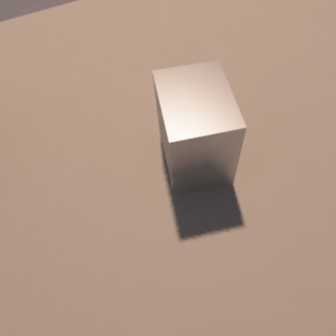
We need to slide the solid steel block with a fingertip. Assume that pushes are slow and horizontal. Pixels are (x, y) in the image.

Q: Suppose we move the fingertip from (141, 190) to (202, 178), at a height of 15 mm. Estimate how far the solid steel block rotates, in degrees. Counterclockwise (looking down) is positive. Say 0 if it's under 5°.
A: 44
